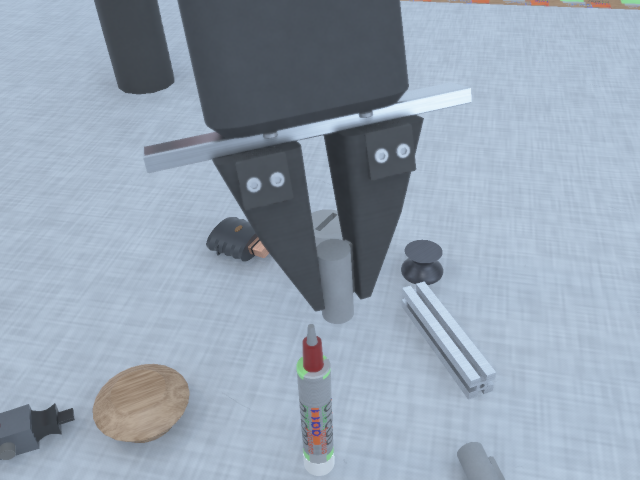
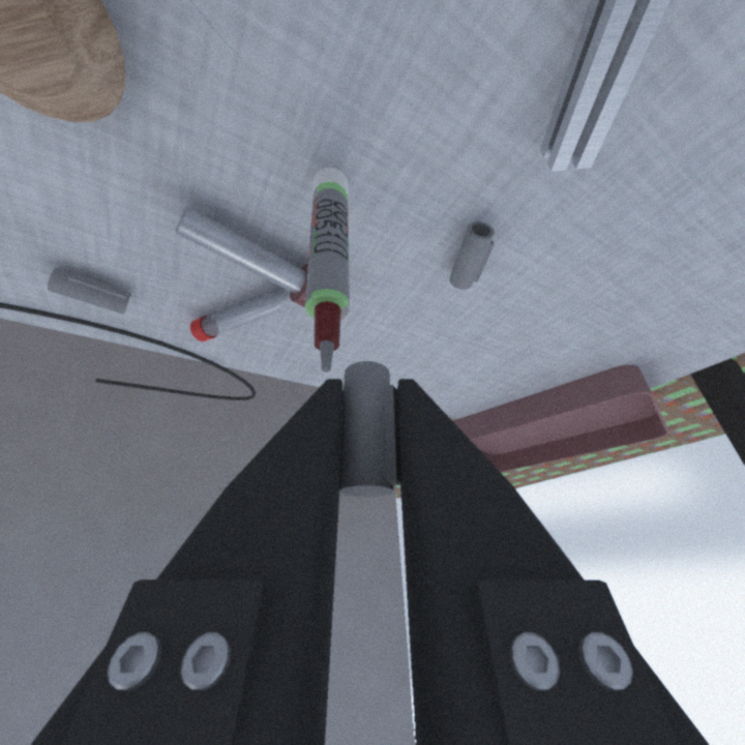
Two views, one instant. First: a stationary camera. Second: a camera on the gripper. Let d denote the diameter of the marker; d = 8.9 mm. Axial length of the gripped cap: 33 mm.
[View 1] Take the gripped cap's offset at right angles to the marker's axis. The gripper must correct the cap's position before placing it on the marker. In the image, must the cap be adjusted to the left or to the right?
To the left
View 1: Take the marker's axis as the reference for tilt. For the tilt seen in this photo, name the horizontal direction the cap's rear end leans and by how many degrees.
Left, 2°
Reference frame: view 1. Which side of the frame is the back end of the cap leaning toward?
Left
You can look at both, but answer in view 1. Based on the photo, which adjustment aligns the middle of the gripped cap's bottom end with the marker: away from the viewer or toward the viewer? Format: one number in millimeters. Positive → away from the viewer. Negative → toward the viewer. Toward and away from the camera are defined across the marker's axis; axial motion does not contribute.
-4.6
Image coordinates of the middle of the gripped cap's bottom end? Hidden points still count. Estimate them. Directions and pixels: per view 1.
(338, 313)
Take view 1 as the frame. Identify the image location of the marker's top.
(311, 326)
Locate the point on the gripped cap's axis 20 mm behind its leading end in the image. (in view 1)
(335, 276)
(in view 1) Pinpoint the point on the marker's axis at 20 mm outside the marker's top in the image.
(308, 288)
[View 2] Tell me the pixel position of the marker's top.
(326, 370)
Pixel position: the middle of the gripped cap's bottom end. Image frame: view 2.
(367, 372)
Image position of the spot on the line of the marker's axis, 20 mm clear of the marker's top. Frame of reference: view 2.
(324, 434)
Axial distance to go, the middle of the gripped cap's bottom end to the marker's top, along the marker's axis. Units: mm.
2.2 mm
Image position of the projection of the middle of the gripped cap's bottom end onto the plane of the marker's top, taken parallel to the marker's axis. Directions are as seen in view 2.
(366, 366)
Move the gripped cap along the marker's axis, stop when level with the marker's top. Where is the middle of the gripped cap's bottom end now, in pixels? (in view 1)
(338, 316)
